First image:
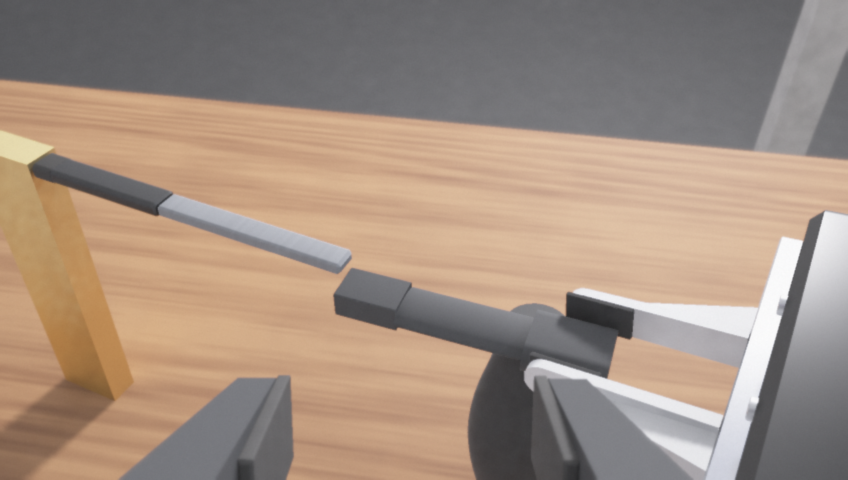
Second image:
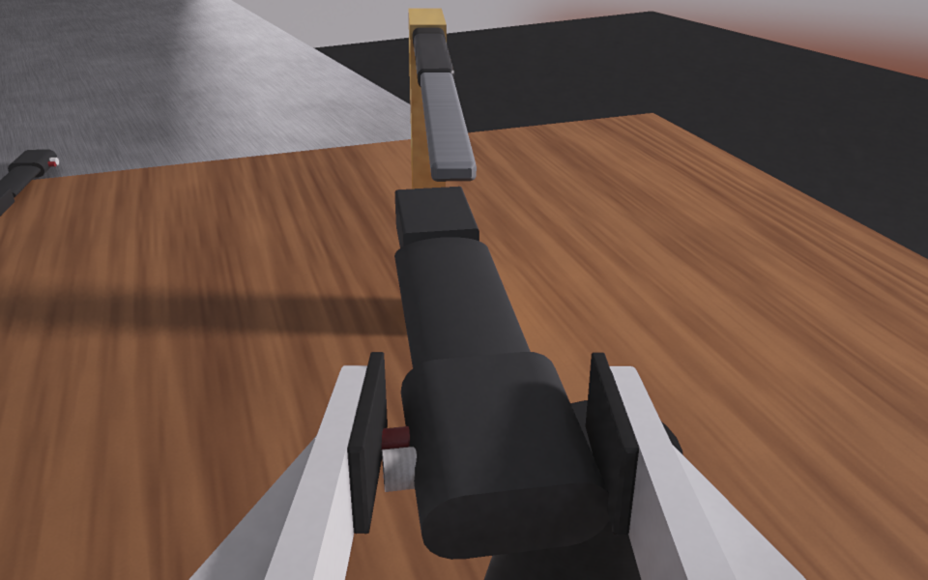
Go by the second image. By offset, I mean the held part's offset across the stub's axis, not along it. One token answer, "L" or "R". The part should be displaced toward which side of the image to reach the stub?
R
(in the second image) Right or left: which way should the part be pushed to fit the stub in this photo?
It should be pushed to the right.
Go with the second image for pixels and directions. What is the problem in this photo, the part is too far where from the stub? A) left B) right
A
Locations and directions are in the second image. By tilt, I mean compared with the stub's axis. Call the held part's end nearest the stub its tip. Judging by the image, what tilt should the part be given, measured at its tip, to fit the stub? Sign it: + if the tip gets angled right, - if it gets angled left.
4°
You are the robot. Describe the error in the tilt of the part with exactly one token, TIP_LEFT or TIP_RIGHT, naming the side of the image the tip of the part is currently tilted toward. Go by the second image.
TIP_LEFT
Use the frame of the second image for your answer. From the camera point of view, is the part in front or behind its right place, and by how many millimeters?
Behind, 5.3 mm
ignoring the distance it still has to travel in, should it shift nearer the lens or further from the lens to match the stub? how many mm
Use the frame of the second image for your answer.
nearer the lens, 5.3 mm
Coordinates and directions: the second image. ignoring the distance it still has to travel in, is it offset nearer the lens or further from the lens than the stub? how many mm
further from the lens, 5.3 mm
